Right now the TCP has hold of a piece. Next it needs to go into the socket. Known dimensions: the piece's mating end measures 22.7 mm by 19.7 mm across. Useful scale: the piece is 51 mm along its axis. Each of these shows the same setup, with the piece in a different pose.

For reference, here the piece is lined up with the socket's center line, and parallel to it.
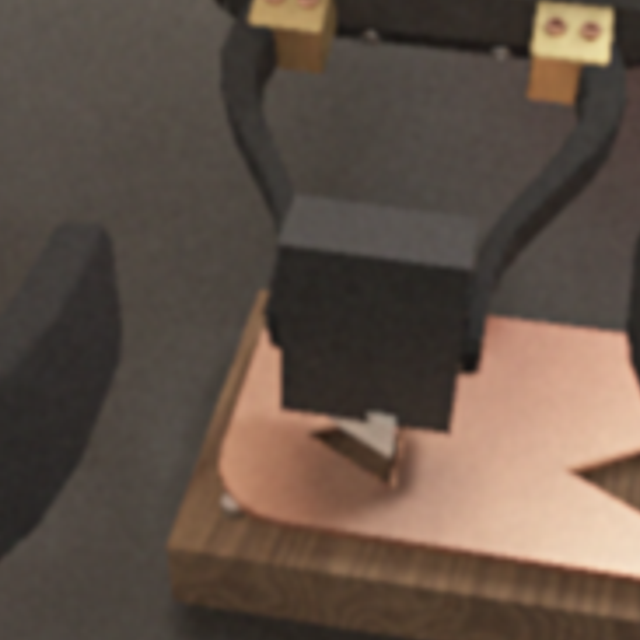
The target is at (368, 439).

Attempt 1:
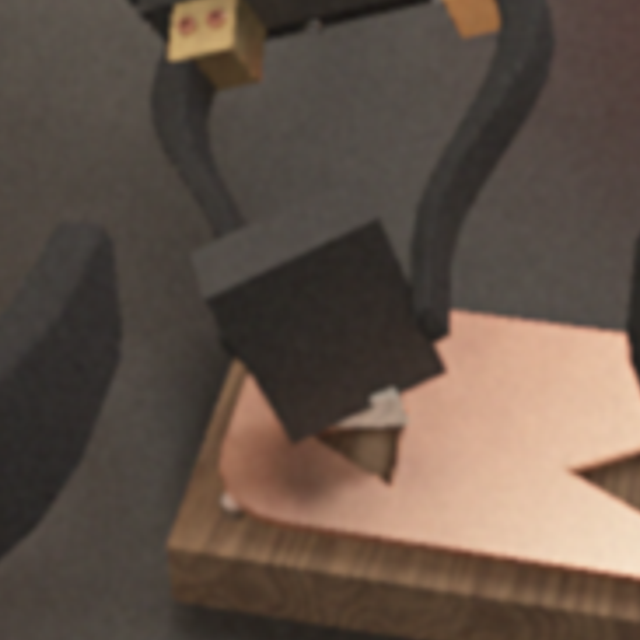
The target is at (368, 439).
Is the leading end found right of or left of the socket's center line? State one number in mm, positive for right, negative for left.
0

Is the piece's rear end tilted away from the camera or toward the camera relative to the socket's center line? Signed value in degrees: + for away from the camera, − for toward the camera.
-3.4

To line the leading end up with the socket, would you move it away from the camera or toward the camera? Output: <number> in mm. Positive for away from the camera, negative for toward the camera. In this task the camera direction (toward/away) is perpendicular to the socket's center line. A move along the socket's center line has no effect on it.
-3

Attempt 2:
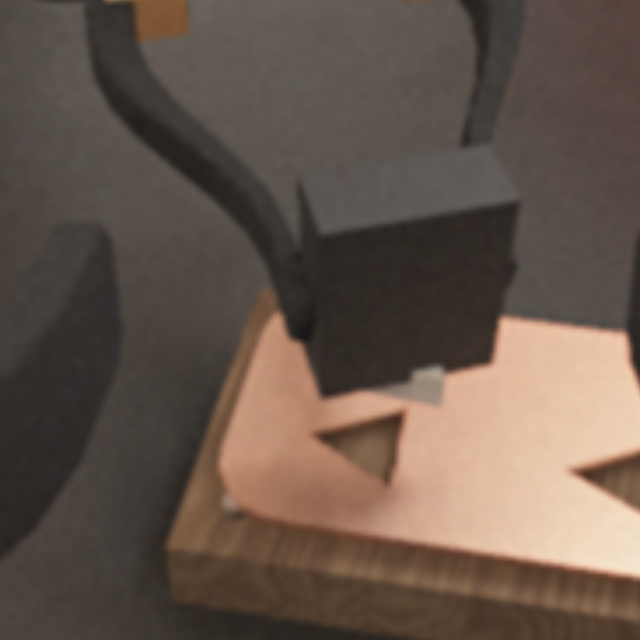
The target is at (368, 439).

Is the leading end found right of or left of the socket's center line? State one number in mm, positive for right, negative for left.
5

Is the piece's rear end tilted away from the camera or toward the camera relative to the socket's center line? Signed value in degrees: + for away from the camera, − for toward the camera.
-5.7

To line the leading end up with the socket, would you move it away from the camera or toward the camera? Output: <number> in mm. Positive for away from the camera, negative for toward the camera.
3

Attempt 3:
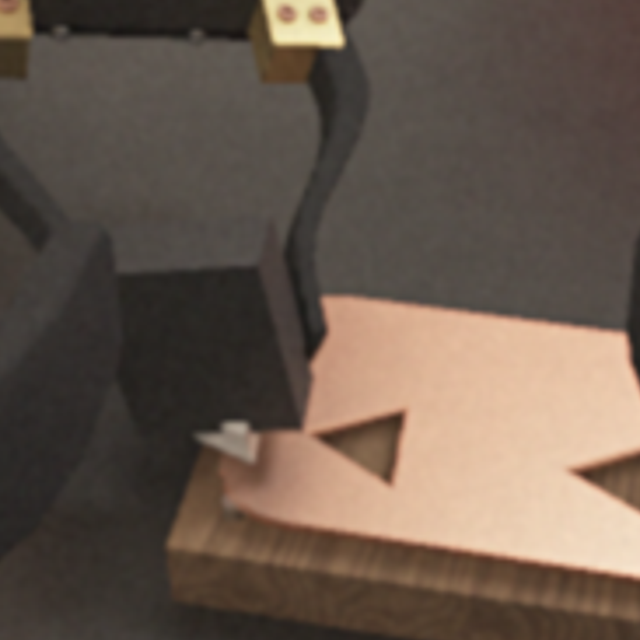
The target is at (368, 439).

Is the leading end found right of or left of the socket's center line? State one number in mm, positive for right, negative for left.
-30

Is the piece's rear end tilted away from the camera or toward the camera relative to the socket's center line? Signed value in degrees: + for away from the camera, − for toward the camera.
1.4

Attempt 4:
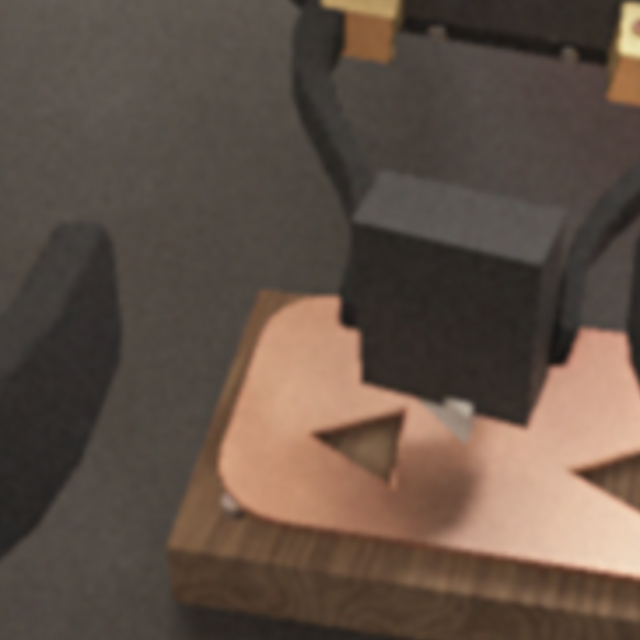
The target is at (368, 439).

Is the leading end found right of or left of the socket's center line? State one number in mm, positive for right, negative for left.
18

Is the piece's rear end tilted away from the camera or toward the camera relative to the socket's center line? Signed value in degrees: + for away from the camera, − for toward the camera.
-3.4

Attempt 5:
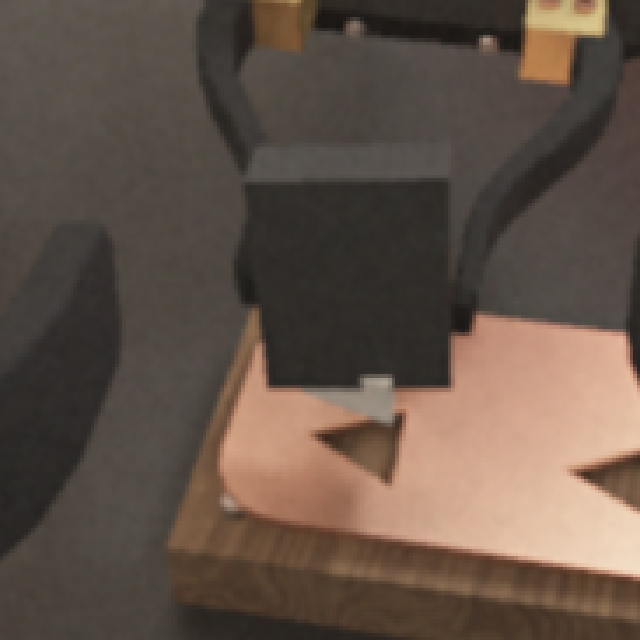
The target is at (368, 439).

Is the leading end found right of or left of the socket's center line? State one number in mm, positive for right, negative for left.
-1

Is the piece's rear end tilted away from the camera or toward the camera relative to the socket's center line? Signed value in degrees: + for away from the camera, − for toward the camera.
10.3

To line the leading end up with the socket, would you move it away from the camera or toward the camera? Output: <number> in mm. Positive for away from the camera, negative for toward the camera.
10

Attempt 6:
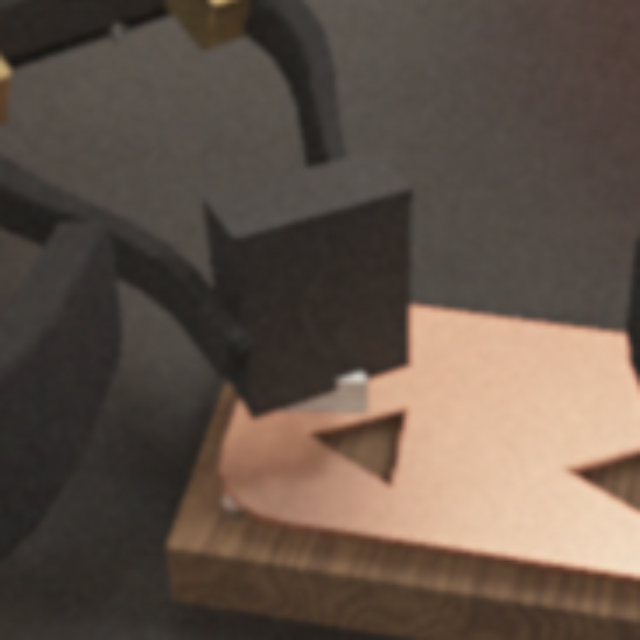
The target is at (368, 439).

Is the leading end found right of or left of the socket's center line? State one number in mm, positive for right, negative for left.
-11

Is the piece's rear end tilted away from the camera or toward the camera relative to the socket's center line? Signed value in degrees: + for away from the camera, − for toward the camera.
3.0

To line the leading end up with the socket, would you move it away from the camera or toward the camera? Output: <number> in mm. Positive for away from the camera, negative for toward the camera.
-2
